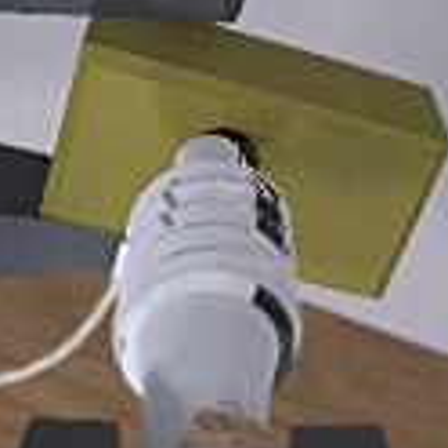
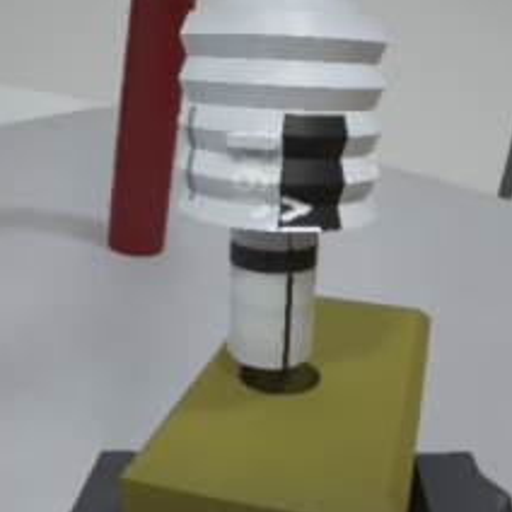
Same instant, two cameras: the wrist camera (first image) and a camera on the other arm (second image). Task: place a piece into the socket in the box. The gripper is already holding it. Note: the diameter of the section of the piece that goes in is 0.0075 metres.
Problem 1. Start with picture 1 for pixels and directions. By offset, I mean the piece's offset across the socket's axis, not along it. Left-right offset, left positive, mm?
1.3 mm

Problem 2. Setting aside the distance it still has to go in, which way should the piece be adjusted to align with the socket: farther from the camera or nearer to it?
Farther
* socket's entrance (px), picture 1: x=223, y=160
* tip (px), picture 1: x=210, y=165
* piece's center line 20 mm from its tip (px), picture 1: x=208, y=280
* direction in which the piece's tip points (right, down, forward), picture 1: [0.01, -0.52, 0.85]
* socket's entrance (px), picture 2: x=279, y=375
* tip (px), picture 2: x=269, y=351
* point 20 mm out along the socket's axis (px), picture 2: x=289, y=163
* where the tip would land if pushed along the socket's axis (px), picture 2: x=268, y=381
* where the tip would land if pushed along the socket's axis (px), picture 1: x=211, y=151

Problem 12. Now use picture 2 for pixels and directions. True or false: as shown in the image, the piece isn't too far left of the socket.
False

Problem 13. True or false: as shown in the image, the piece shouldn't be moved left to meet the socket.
True
